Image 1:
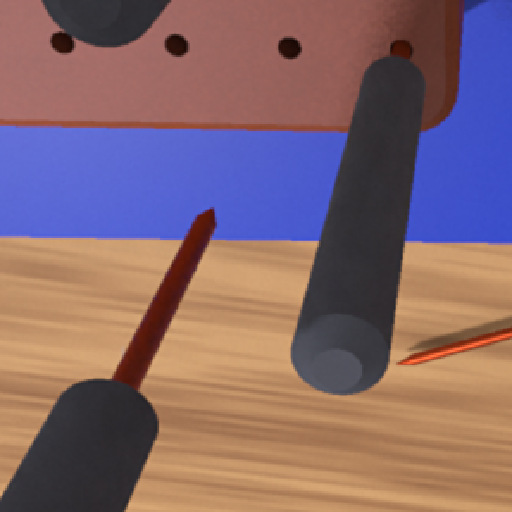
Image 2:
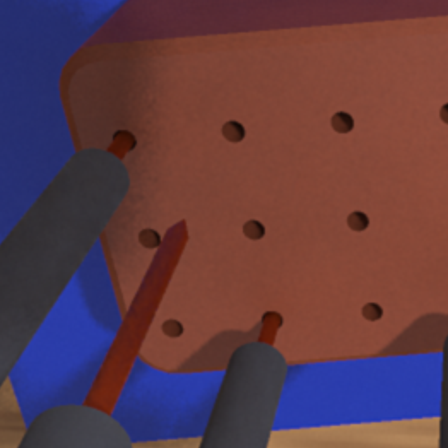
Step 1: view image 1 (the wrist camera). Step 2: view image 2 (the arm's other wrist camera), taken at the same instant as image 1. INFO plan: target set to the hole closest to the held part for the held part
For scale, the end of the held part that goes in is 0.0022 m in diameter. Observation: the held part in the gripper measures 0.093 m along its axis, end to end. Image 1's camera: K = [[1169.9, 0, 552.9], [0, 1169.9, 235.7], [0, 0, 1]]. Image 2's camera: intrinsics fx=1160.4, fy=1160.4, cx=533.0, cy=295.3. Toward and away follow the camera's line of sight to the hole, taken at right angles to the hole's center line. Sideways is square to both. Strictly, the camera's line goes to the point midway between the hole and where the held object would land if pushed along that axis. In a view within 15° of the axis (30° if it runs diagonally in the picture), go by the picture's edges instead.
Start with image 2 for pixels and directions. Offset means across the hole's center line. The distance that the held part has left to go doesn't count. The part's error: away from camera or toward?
Toward the camera.
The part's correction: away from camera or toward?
Away from the camera.
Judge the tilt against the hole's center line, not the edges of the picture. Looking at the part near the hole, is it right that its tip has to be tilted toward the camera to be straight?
No
